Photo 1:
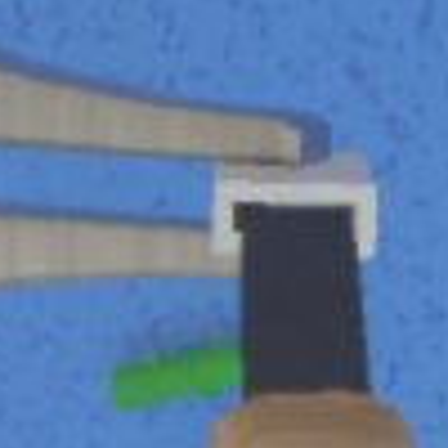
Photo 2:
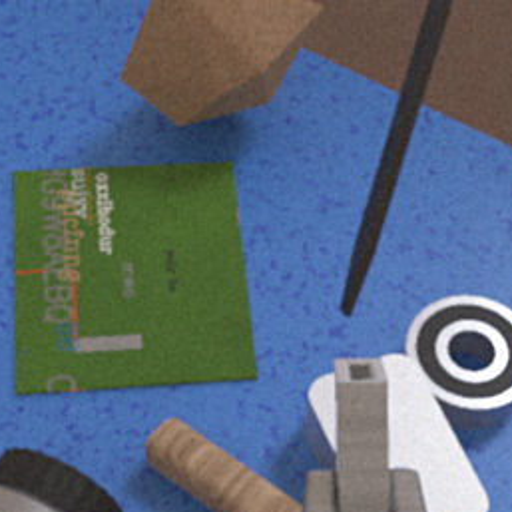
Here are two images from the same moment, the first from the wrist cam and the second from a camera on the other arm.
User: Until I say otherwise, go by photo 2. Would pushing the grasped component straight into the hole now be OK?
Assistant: No. Swing the grasped component's back end 18.0° left, pivoting on its tip. Roll it 2.4° clockwise, as seen from its back end. Shift the grasped component 1.9 mm right. Then guide it straight in.
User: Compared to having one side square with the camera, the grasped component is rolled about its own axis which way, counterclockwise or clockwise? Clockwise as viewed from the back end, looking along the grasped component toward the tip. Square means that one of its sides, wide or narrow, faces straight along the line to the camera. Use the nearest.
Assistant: Counterclockwise
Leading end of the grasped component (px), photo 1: (295, 208)
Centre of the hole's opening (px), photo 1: (294, 219)
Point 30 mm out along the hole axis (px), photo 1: (301, 266)
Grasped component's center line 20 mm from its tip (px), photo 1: (301, 313)
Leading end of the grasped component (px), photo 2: (344, 312)
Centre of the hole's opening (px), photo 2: (360, 370)
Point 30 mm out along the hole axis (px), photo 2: (357, 126)
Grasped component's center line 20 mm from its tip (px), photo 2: (392, 155)
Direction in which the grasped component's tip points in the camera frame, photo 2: [-0.28, 0.92, 0.27]
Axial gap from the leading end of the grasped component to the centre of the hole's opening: 7.5 mm
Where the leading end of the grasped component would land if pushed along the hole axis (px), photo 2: (345, 370)
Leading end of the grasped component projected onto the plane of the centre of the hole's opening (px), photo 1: (294, 198)
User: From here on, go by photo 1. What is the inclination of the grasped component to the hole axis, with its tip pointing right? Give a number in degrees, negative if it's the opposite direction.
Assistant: -0.7
